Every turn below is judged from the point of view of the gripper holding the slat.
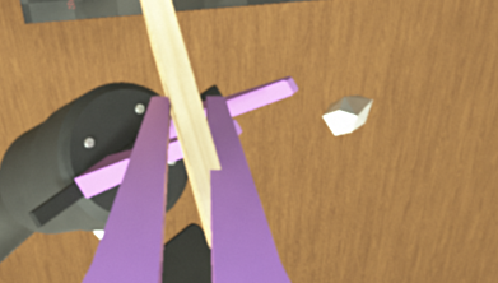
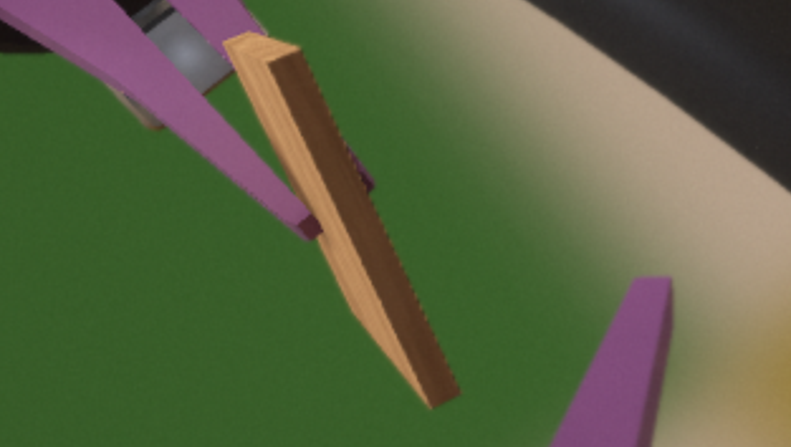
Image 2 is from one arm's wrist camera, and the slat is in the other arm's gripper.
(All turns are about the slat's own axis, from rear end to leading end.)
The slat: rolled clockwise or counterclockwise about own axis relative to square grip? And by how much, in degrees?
Counterclockwise, 16 degrees
